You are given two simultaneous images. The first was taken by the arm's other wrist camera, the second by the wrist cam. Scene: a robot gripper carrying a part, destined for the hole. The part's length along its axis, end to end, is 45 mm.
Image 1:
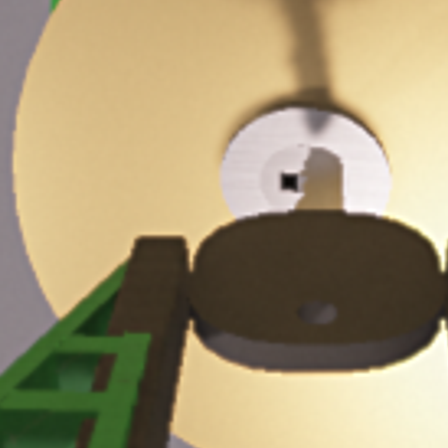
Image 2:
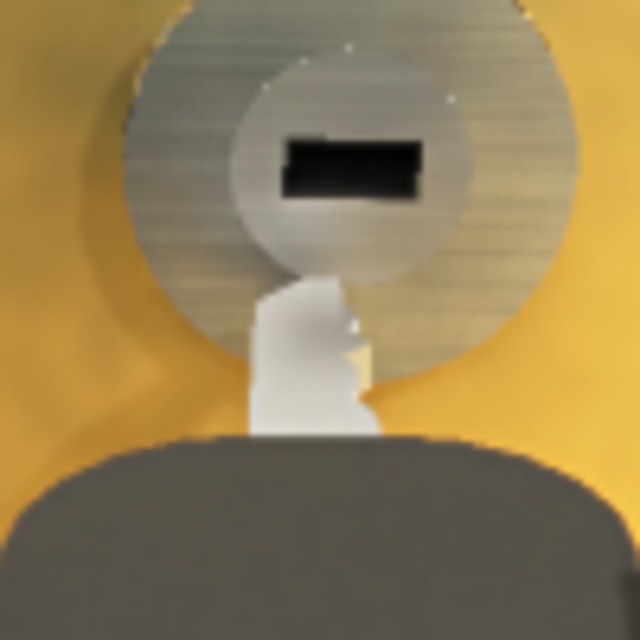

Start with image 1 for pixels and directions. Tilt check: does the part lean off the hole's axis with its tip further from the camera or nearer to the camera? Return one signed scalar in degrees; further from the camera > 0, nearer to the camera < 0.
7
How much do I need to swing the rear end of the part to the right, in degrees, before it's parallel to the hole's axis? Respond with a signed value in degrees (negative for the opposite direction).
-2
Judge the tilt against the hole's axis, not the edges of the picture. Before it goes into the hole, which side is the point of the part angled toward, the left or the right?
It's angled toward the left.
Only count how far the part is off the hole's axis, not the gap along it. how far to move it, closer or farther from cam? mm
farther, 6.3 mm
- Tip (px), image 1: (317, 156)
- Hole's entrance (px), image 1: (305, 183)
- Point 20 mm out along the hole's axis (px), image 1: (295, 274)
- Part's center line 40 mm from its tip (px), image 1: (317, 332)
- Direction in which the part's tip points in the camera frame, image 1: [0.00, -0.48, 0.87]
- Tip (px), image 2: (320, 301)
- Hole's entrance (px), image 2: (352, 169)
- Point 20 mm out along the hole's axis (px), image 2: (380, 285)
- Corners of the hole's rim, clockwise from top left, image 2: (284, 137), (422, 141), (419, 200), (282, 197)
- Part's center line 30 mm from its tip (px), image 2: (320, 604)
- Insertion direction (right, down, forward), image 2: [-0.05, -0.38, 0.93]
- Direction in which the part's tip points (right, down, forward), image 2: [0.00, -0.48, 0.87]
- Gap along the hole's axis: 0.0027 m
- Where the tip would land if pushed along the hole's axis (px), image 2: (317, 285)
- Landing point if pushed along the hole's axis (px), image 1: (318, 145)
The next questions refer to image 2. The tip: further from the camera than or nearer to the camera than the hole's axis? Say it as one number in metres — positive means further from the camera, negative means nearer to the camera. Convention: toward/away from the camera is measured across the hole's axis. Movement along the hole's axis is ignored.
0.0057
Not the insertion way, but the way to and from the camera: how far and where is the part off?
5.7 mm too far from the camera
